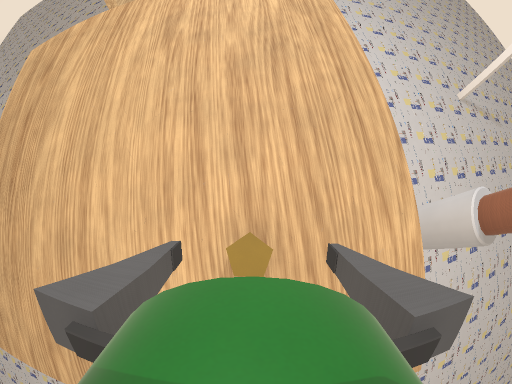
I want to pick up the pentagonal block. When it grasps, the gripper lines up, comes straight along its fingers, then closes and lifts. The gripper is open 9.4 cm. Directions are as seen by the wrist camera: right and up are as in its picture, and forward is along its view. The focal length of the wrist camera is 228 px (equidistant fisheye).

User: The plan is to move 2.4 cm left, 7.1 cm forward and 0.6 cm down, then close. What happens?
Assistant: It's held firmly, and lifts cleanly.

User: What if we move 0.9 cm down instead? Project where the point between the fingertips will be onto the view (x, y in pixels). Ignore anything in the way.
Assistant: (254, 267)

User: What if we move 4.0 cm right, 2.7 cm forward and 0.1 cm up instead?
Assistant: (308, 241)

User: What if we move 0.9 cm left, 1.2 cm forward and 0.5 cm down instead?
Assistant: (240, 255)

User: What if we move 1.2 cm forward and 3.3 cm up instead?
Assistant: (254, 201)
